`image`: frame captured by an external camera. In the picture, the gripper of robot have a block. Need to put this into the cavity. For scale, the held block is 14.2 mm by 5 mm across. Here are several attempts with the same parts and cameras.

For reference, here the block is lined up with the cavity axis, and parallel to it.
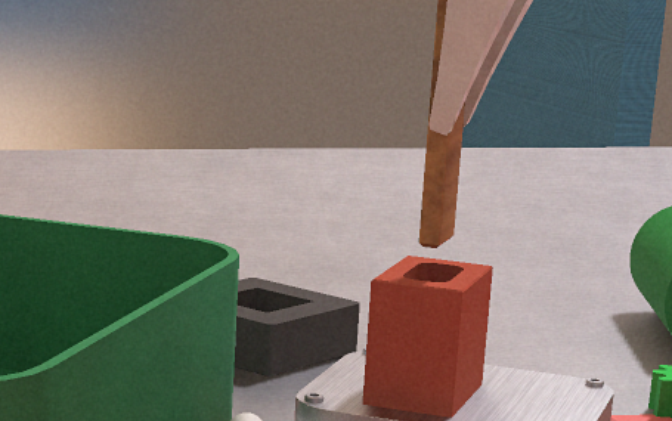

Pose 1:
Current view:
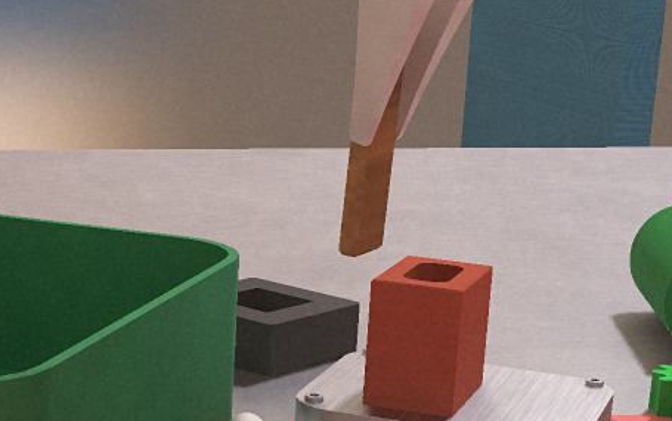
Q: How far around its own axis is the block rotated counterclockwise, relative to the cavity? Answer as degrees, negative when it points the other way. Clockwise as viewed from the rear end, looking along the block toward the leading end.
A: -9
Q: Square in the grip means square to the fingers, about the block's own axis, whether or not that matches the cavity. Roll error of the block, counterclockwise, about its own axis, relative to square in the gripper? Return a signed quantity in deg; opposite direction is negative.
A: 0
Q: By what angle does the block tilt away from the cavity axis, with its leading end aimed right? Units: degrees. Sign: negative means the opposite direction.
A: -3
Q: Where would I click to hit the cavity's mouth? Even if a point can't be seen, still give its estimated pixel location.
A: [433, 272]
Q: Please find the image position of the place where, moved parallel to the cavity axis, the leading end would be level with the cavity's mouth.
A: [359, 264]

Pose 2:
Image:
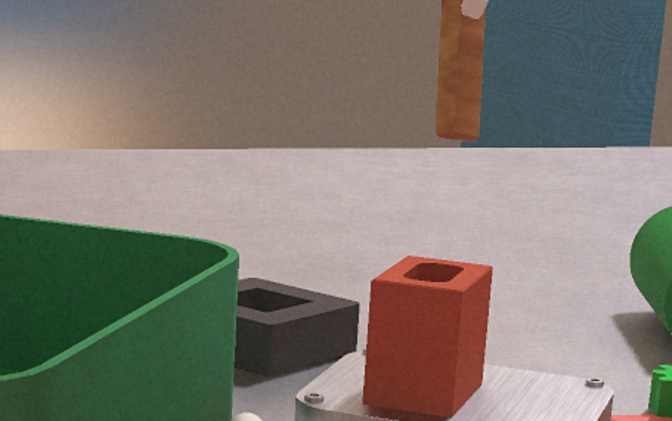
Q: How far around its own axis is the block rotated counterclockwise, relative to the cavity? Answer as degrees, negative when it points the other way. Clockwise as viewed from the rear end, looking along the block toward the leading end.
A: -10
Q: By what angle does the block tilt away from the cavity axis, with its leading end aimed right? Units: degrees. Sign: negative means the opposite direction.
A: +2
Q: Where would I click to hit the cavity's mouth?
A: [433, 272]
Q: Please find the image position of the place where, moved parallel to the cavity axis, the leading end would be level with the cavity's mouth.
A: [445, 273]

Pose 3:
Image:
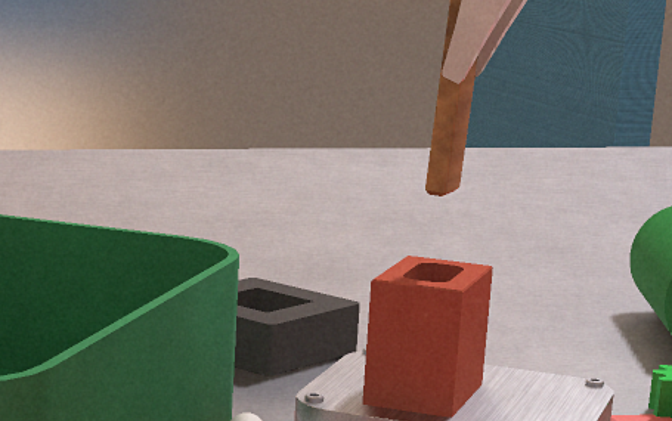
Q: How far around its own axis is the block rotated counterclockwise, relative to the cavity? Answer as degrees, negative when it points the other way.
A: 0
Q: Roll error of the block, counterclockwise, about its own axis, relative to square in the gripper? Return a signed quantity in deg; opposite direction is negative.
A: 0
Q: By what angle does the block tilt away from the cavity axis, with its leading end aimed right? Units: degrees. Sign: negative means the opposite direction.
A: -3
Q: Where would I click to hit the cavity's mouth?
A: [433, 272]
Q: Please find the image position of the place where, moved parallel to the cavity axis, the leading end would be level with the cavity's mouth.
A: [435, 270]
